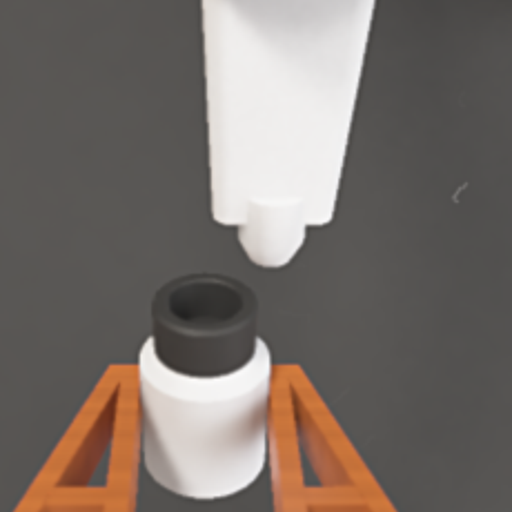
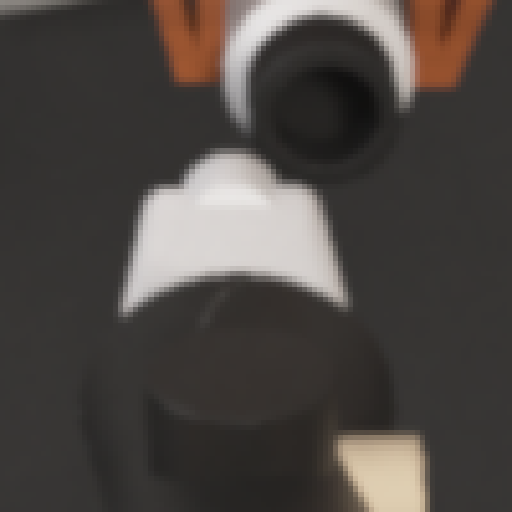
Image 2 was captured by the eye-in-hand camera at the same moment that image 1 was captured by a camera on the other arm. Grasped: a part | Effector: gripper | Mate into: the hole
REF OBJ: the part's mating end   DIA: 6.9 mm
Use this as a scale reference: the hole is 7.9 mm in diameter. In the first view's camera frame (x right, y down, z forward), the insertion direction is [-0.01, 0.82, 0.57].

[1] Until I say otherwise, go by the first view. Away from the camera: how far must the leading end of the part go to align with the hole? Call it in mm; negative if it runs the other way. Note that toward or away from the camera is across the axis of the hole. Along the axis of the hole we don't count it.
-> -4
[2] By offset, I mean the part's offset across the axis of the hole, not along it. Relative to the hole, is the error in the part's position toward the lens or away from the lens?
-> Away from the lens
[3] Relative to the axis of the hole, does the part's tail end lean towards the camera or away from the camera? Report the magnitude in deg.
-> towards, 1 deg
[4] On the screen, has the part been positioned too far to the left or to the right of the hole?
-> It has been positioned too far to the right.
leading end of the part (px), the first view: (269, 254)
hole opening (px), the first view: (205, 300)
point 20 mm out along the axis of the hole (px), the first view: (206, 126)
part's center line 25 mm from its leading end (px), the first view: (286, 26)
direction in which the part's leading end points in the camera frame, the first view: [-0.03, 0.81, 0.59]
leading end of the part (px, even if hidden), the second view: (231, 183)
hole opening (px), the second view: (325, 117)
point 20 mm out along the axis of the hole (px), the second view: (346, 243)
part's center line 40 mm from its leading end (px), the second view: (240, 482)
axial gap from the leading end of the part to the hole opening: 3 mm
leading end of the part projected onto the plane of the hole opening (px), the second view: (229, 163)
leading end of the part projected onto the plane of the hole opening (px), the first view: (267, 280)
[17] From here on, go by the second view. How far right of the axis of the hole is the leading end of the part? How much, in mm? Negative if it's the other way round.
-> -7
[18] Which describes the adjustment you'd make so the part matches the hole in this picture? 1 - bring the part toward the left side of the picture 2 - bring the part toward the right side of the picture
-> 2
